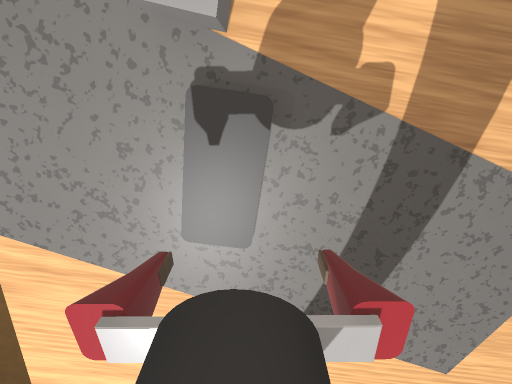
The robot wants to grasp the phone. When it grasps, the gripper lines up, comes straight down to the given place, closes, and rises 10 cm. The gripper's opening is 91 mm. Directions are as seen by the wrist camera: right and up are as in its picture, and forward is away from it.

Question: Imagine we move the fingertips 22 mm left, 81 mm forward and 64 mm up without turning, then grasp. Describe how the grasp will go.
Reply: It's held firmly, and lifts cleanly.

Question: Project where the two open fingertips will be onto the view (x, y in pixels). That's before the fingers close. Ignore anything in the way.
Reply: (176, 168) and (273, 166)

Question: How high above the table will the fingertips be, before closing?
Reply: 6 mm

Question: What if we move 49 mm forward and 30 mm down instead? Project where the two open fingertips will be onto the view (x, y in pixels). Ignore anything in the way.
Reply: (191, 279) and (303, 278)

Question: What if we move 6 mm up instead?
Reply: (172, 248) and (317, 246)
